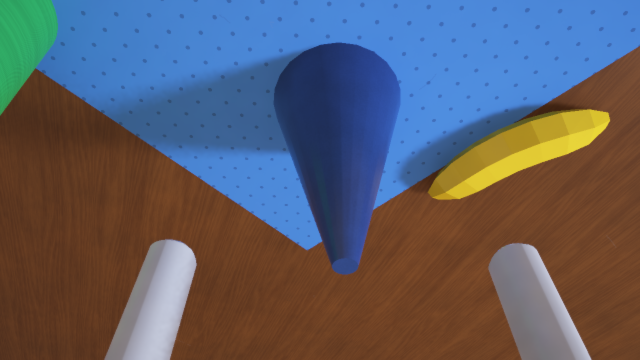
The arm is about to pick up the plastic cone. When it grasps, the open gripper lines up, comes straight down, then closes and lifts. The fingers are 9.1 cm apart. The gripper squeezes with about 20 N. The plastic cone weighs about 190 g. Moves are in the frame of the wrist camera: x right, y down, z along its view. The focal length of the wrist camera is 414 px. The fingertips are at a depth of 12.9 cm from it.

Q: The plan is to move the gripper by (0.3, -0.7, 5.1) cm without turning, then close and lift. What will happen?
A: It's held firmly, and lifts cleanly.
